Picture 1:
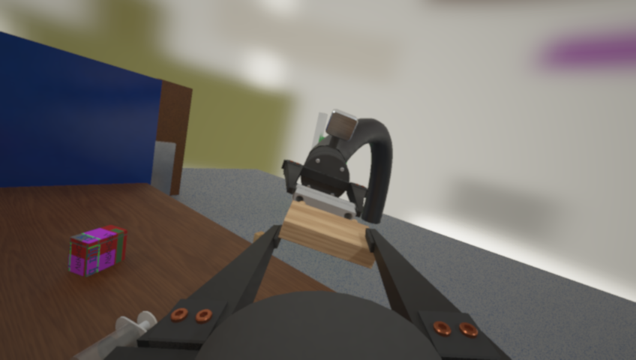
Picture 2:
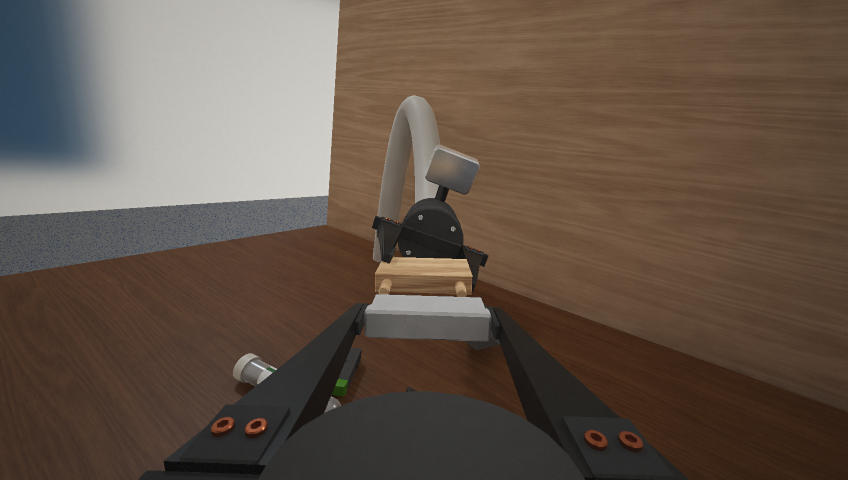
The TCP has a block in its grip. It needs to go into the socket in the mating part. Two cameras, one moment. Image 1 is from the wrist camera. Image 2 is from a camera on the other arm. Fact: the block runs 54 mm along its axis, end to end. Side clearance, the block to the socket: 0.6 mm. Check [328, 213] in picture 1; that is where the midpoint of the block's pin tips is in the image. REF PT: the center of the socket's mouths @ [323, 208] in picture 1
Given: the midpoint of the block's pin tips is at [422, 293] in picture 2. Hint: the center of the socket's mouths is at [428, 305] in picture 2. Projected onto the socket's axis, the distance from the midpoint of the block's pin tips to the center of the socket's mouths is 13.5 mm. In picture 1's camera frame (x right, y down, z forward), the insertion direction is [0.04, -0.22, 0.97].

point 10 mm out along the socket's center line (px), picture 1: [323, 212]
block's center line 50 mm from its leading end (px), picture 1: [328, 242]
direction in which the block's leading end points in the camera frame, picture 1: [0.04, -0.22, 0.97]
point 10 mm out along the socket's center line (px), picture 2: [428, 298]
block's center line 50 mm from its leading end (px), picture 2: [424, 267]
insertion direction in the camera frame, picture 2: [-0.03, 0.22, -0.98]
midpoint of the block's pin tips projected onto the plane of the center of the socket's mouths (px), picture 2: [421, 302]
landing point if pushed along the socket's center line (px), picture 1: [328, 208]

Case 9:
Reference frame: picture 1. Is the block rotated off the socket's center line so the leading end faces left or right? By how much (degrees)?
0°

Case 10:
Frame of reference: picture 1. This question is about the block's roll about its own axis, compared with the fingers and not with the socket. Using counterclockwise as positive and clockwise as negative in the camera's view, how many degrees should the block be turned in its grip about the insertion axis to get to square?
+18°

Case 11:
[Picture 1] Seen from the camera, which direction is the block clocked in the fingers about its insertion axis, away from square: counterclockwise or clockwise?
clockwise

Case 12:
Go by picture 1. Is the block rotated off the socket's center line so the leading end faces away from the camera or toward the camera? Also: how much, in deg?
0°

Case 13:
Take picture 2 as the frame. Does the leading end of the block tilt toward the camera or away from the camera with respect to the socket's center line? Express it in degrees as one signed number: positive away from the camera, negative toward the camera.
0
